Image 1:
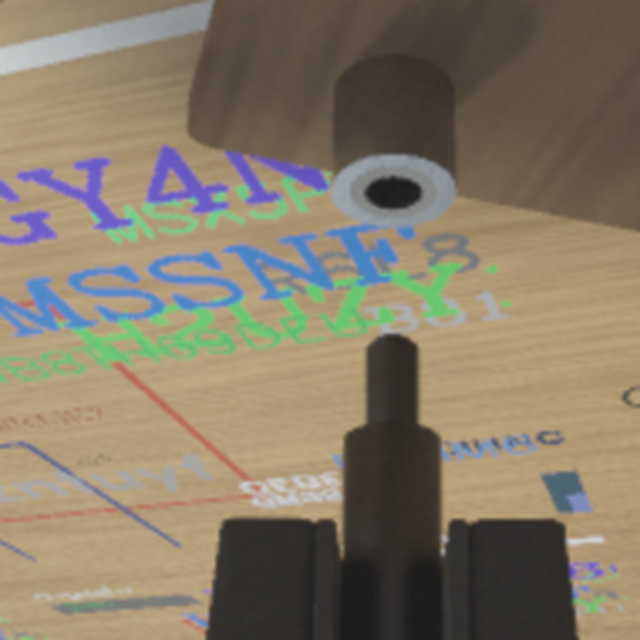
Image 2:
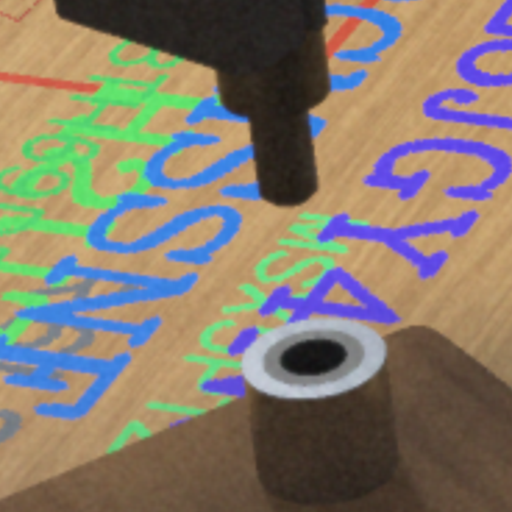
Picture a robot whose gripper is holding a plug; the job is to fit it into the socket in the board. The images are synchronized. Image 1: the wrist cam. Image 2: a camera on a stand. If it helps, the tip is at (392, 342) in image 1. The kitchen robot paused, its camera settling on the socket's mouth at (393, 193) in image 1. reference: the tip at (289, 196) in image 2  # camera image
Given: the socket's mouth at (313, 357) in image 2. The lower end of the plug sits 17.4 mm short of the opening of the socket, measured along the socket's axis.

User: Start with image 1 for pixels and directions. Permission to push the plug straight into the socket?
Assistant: Yes. It's lined up and straight, so push it straight in.
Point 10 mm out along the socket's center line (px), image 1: (393, 276)
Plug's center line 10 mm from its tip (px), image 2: (276, 101)
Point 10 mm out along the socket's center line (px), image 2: (300, 266)
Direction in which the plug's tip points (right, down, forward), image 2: [0.05, 0.84, 0.54]
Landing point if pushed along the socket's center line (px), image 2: (312, 357)
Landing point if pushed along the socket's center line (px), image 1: (393, 193)
